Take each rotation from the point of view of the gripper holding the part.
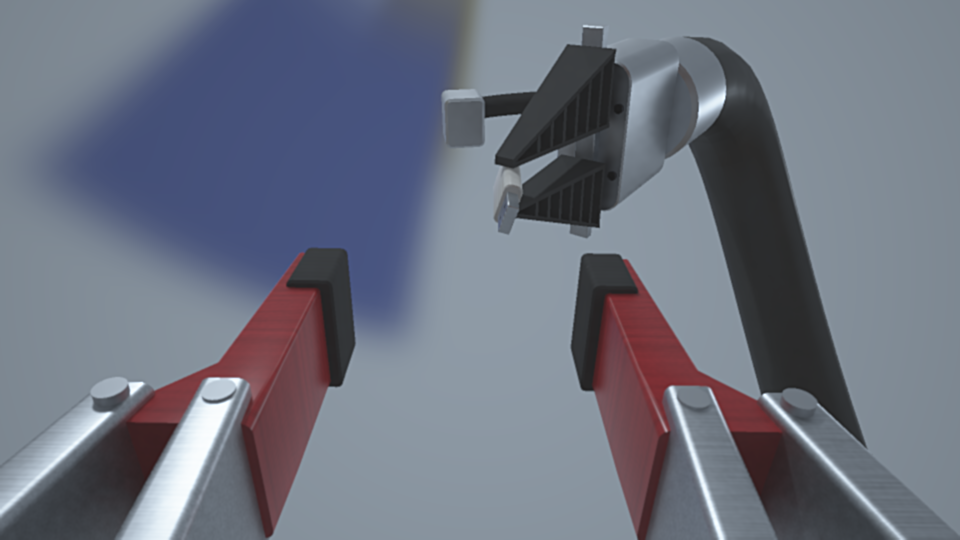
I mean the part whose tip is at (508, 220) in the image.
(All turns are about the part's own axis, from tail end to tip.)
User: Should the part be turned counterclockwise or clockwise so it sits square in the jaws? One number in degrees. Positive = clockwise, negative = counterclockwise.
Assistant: 18.4
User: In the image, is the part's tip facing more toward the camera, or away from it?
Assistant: Toward
